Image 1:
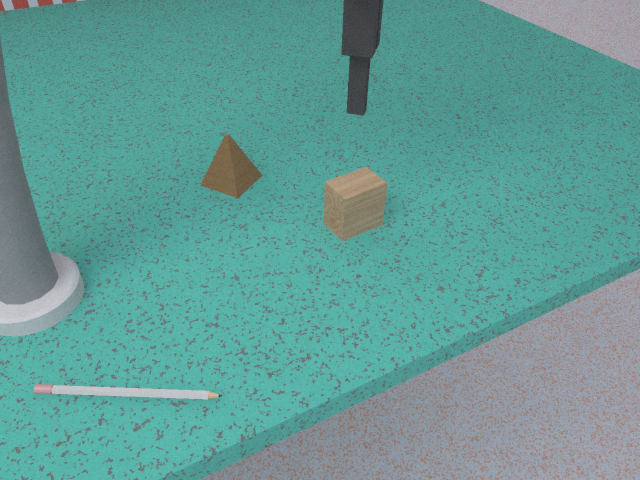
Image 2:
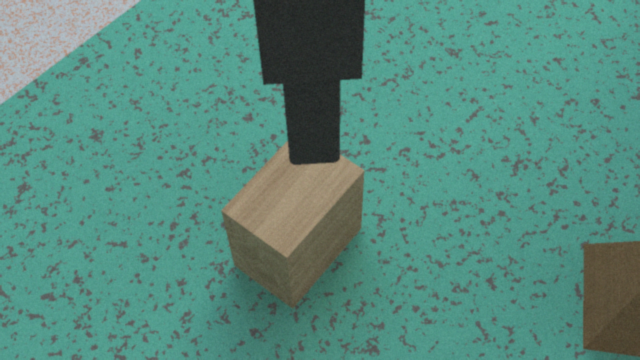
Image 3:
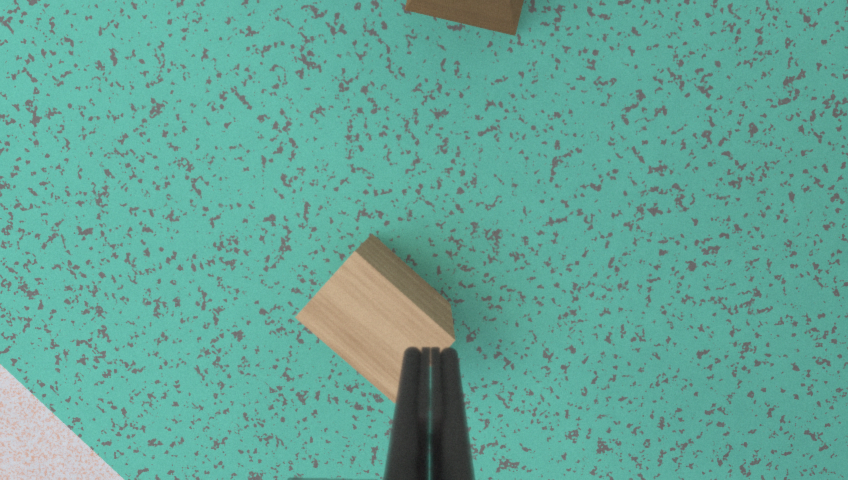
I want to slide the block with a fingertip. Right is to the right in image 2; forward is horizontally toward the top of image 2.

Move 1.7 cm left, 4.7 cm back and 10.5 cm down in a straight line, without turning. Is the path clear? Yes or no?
Yes
